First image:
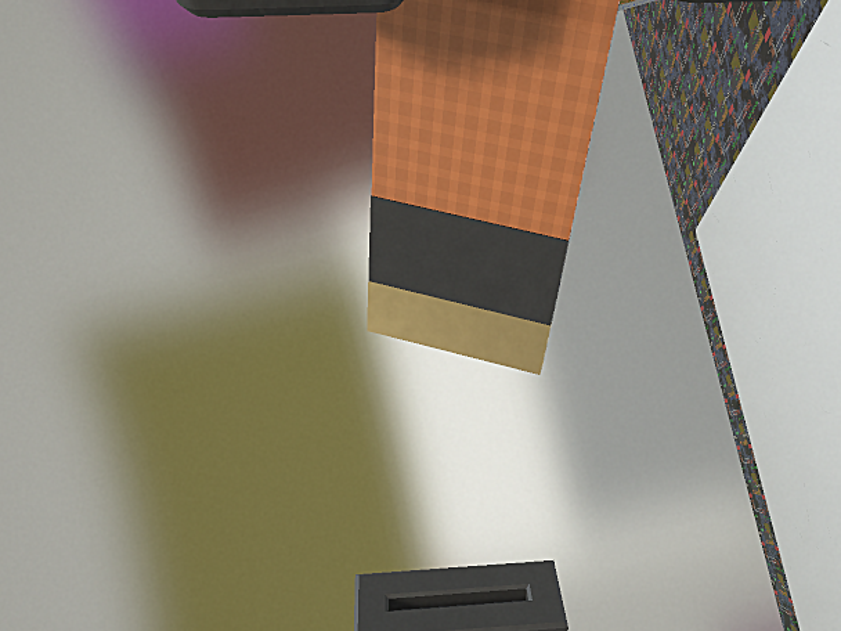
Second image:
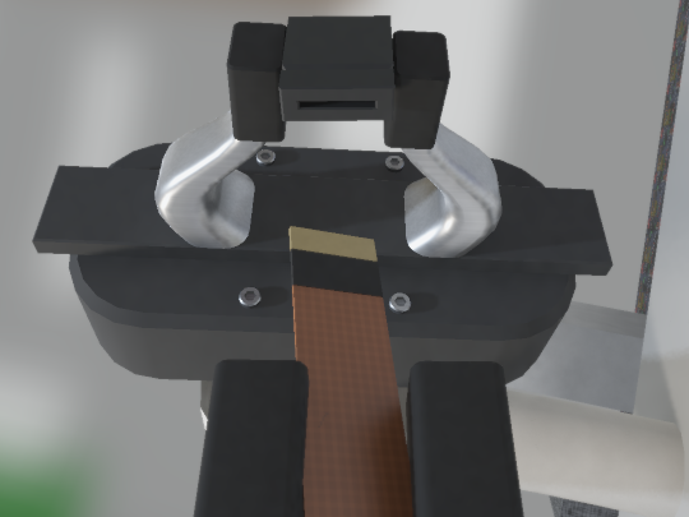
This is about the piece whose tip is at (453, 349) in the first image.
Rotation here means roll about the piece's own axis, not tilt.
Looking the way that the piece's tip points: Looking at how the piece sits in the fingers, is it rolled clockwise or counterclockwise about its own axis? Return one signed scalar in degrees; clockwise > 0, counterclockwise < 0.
20
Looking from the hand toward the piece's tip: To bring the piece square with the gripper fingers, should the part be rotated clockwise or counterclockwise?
counterclockwise
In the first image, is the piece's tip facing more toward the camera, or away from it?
away
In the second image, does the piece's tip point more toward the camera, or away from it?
away
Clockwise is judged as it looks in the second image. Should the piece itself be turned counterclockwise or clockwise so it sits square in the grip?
counterclockwise
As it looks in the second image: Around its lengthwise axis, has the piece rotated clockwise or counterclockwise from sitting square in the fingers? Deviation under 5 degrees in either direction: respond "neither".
clockwise
